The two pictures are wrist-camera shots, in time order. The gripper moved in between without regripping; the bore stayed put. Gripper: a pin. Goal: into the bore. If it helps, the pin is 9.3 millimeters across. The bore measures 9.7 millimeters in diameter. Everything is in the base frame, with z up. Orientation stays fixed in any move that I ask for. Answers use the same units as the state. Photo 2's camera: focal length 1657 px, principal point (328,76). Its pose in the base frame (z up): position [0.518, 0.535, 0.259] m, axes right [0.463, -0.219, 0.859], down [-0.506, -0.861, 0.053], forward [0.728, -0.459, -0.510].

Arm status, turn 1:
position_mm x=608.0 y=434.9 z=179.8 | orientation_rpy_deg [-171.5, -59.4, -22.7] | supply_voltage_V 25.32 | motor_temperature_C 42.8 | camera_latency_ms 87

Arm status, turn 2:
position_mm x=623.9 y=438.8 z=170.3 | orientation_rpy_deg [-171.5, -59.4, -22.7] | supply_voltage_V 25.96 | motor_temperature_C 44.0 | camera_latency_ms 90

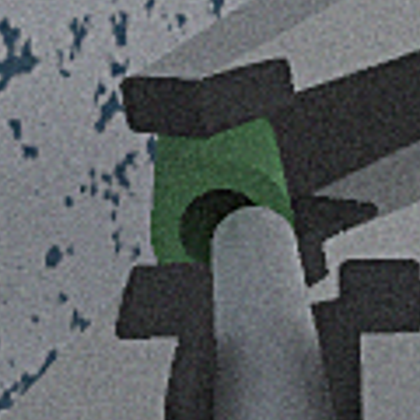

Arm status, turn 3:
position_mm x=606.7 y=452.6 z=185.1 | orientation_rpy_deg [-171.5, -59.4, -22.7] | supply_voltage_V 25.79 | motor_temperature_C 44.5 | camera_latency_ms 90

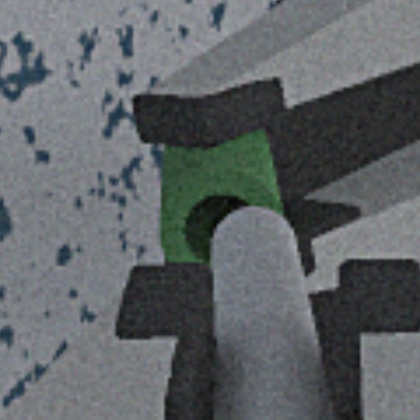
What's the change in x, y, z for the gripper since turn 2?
x=-17.2 y=13.8 z=14.8
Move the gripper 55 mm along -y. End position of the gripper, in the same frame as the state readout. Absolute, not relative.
x=606.7 y=397.6 z=185.1
